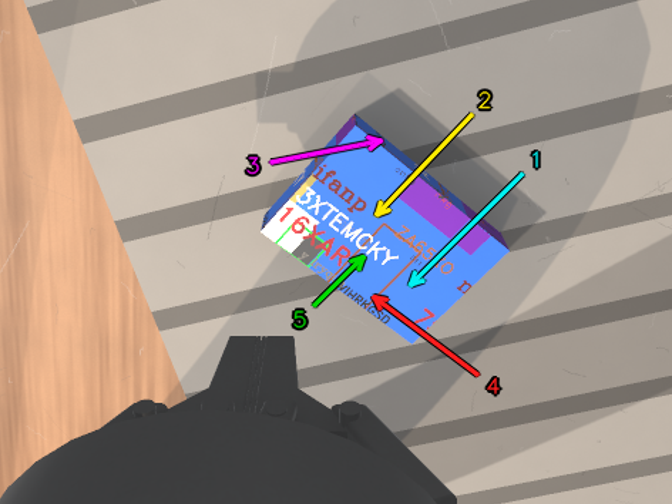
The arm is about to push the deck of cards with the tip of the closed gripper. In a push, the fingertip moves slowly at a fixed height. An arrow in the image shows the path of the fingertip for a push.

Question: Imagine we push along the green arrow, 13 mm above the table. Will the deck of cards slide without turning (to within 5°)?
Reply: Yes
